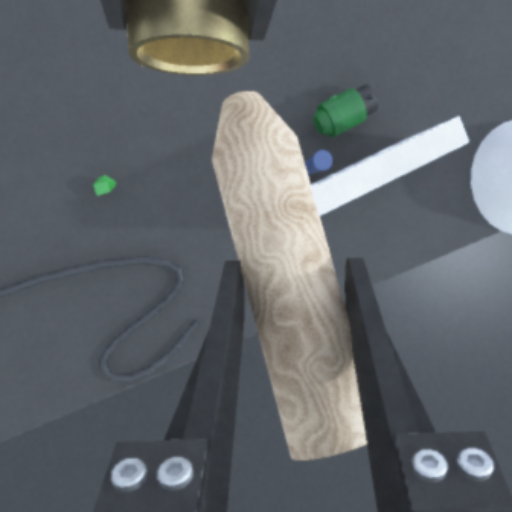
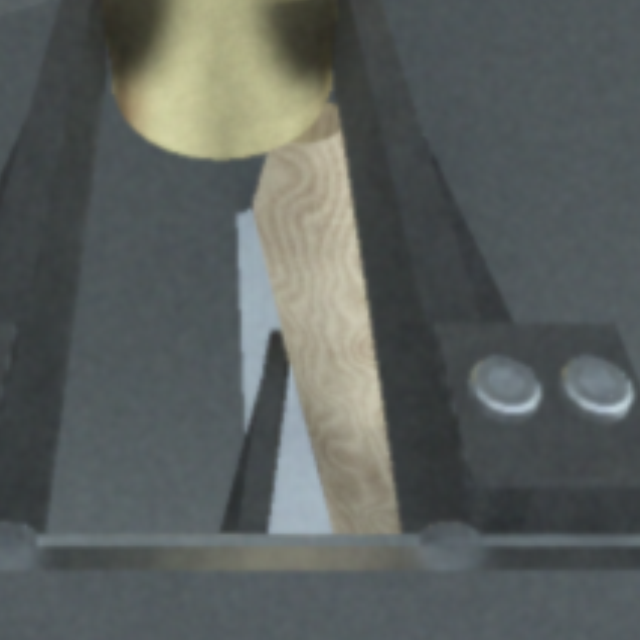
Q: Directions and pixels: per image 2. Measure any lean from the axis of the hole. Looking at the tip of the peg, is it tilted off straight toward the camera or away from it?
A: Away
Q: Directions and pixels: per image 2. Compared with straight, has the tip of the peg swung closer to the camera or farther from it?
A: farther
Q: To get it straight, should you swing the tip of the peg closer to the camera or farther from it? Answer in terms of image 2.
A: closer
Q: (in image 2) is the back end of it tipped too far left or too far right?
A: right
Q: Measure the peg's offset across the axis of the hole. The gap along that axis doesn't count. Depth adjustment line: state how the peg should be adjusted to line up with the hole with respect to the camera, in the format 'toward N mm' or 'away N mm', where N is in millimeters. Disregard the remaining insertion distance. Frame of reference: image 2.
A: toward 2 mm
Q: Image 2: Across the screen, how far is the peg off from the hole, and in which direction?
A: 17 mm to the right
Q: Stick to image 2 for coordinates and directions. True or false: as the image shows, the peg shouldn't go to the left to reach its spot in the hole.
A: False
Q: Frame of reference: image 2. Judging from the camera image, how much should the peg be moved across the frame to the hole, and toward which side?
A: 17 mm toward the left
